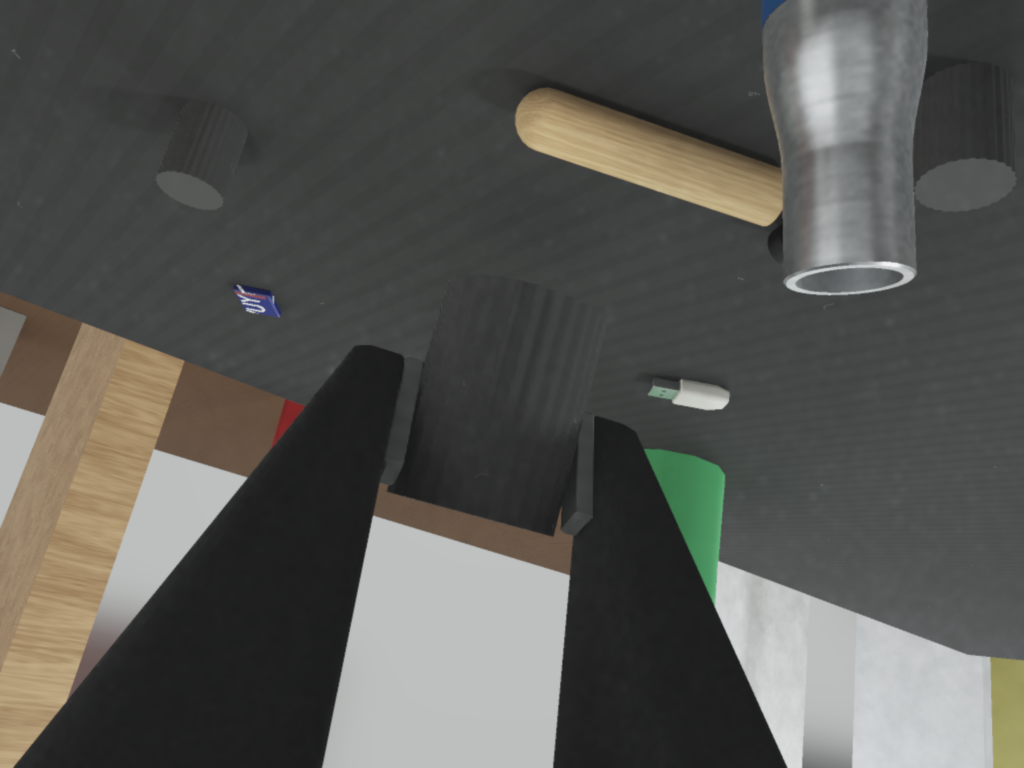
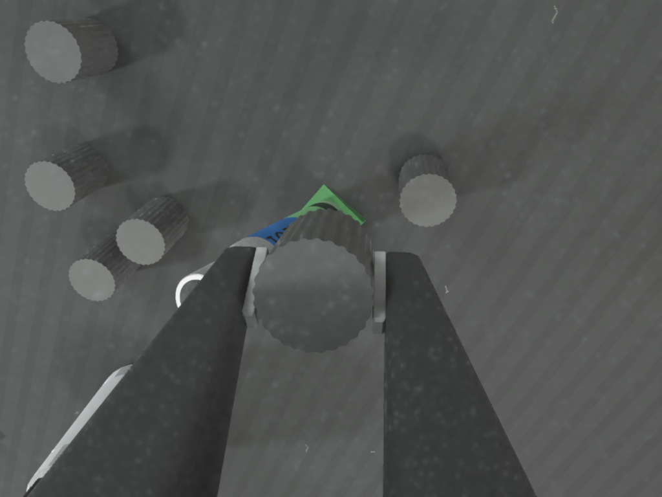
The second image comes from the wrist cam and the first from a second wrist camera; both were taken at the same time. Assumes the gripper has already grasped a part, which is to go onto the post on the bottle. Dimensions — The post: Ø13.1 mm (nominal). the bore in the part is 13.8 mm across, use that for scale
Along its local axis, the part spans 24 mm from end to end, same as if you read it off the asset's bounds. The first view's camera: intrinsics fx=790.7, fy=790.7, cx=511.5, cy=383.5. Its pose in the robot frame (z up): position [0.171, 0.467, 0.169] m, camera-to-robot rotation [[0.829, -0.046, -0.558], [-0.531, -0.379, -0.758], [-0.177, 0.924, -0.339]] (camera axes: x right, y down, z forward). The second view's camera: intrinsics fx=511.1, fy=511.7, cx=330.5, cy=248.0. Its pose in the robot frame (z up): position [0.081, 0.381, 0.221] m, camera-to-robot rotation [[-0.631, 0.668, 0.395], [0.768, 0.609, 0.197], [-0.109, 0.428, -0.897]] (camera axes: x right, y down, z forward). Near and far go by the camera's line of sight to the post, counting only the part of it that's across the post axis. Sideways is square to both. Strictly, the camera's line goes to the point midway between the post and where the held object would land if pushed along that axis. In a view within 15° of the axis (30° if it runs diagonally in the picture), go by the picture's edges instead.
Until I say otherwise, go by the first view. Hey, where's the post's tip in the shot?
[848, 280]
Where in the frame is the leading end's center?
[526, 307]
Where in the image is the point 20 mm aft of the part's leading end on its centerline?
[480, 476]
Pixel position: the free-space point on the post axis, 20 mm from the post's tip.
[852, 469]
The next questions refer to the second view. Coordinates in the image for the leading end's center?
[326, 254]
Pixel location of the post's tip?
[199, 301]
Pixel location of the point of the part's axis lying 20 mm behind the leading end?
[315, 288]
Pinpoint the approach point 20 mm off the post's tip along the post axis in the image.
[142, 336]
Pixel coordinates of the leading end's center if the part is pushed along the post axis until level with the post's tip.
[329, 251]
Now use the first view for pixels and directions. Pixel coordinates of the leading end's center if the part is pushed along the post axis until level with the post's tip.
[526, 286]
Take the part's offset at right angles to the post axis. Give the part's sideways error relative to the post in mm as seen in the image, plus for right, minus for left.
-34.8 mm
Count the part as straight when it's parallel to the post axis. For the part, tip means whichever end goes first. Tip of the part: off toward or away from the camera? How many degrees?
Away, 6°
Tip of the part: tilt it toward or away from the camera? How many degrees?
Toward, 6°
